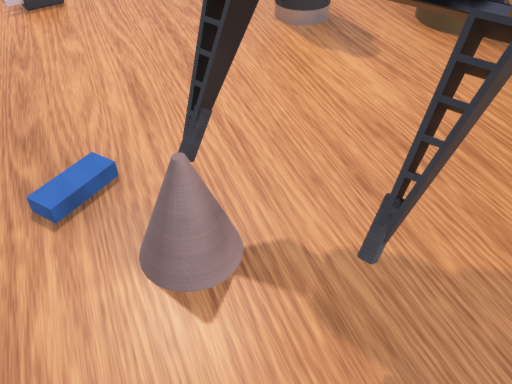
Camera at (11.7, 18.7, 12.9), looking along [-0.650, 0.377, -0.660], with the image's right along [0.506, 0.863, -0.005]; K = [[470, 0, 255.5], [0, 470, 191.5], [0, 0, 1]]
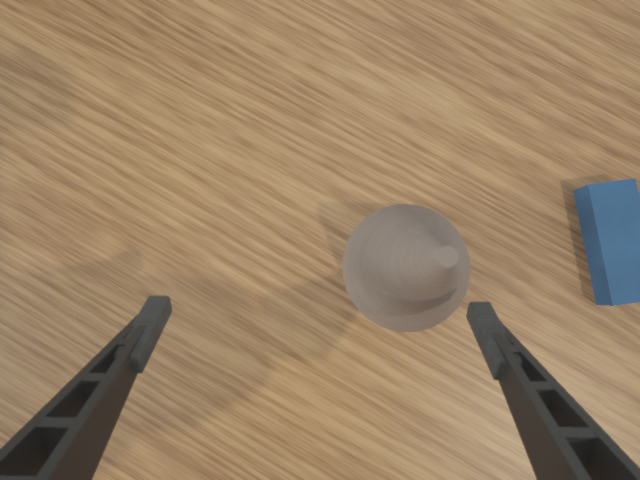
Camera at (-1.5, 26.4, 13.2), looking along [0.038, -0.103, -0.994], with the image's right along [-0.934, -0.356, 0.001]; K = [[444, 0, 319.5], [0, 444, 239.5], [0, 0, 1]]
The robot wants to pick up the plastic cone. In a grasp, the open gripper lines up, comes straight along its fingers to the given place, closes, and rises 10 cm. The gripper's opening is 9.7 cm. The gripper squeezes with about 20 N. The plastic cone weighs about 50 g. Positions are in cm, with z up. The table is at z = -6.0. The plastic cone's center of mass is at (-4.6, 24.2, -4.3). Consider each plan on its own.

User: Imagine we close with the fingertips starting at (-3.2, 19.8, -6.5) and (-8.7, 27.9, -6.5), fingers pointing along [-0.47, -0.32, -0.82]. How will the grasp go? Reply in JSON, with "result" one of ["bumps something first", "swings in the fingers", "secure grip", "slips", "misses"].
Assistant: {"result": "bumps something first"}

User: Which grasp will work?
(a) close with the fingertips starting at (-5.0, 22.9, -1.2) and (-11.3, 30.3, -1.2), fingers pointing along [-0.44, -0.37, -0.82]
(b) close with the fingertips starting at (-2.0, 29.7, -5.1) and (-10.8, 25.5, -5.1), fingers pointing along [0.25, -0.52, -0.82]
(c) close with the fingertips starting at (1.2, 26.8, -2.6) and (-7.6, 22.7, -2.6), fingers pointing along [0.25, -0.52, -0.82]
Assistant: (c)

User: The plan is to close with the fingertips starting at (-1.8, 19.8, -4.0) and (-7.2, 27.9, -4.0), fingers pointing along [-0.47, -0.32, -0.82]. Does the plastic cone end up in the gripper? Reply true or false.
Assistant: true
